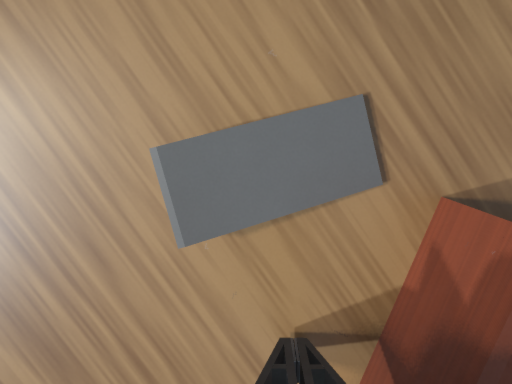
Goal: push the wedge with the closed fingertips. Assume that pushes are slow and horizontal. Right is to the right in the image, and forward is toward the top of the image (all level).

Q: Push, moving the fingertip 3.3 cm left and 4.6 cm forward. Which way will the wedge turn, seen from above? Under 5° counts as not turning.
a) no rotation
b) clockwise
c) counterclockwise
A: b
